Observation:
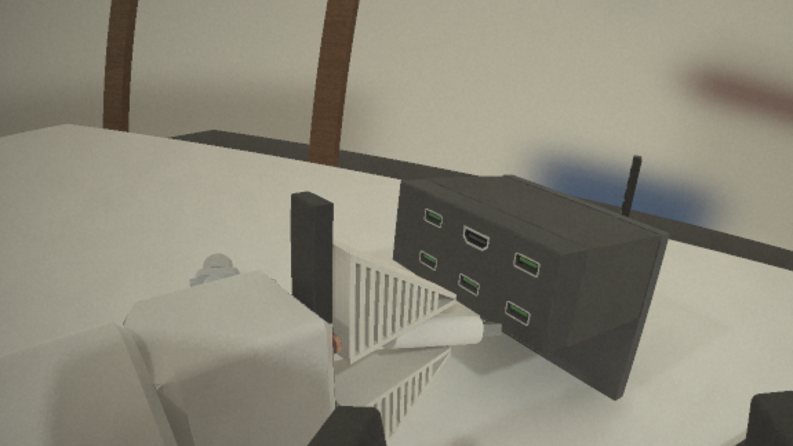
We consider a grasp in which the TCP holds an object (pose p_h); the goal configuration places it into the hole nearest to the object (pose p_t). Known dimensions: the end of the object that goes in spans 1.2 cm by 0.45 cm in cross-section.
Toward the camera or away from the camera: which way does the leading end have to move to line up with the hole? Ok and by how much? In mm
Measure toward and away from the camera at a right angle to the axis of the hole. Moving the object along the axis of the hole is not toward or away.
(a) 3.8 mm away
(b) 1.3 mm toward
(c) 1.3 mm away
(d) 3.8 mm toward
a
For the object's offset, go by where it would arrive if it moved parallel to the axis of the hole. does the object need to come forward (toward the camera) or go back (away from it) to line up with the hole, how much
back, 3.8 mm
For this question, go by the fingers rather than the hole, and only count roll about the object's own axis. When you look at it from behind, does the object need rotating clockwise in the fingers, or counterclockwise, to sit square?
clockwise
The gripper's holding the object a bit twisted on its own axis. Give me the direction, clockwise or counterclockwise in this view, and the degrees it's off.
Counterclockwise, 18.4°
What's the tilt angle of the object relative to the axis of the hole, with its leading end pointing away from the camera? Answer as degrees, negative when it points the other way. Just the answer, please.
11.0
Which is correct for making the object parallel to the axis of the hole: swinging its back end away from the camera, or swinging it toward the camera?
Away
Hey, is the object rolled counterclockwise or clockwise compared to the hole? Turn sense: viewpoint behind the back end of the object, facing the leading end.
Counterclockwise
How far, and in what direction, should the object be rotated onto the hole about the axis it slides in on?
18.8 degrees clockwise
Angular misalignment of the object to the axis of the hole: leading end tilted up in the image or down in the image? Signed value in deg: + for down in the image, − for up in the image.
9.3
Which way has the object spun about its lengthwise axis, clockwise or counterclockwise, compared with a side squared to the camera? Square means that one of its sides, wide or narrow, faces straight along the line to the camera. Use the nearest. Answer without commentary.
Clockwise
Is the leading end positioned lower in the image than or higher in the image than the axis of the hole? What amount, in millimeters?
Lower, 2.5 mm
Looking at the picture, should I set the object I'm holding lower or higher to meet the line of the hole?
higher
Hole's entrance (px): (517, 313)
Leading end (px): (489, 327)
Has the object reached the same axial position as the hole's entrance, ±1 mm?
No
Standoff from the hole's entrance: 20.2 mm
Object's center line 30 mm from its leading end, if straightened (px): (426, 346)
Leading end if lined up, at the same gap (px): (481, 323)
